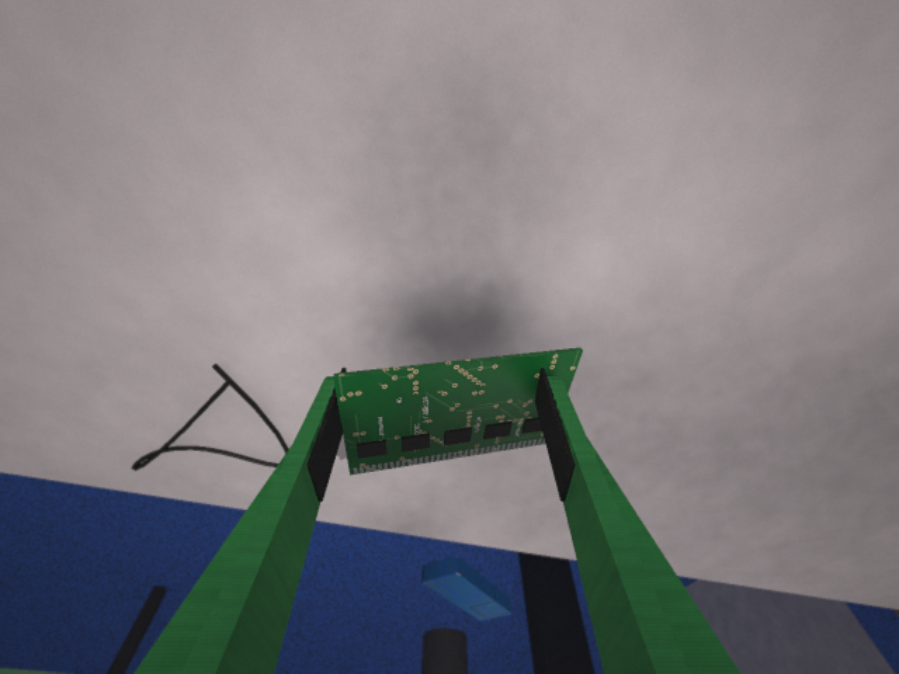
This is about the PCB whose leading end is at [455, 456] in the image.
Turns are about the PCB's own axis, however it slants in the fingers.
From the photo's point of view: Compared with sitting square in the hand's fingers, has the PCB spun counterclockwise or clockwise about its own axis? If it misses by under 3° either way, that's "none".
counterclockwise
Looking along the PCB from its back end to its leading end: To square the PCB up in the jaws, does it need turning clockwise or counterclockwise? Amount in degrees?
clockwise, 13°
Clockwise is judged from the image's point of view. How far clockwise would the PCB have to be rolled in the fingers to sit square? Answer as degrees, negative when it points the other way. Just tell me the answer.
13
